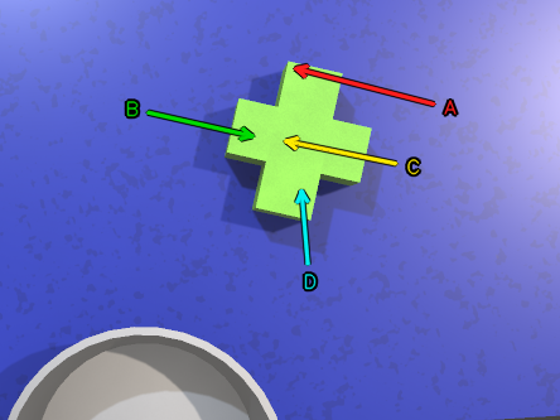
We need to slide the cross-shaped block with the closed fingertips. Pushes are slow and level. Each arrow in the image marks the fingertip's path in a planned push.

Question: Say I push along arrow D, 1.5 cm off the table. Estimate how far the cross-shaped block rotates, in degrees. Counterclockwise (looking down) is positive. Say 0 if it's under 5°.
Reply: 0
